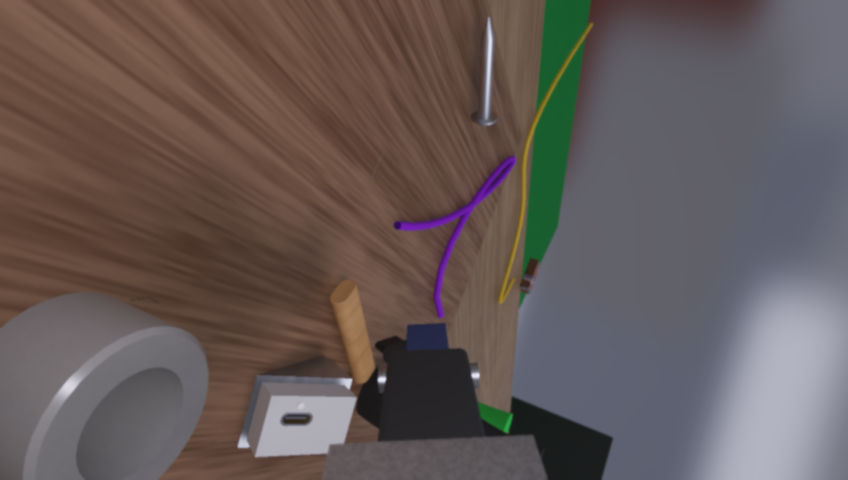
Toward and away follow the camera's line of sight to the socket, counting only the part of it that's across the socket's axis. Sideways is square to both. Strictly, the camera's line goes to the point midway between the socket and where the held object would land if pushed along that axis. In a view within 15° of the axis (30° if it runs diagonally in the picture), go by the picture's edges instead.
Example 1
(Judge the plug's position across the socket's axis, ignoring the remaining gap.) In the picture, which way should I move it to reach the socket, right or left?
left
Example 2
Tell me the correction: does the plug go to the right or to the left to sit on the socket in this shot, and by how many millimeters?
To the left, 33.7 millimeters
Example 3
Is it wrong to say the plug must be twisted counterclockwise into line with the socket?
Yes
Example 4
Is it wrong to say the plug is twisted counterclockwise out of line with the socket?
No
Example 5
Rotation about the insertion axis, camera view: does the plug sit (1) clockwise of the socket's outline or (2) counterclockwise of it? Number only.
2
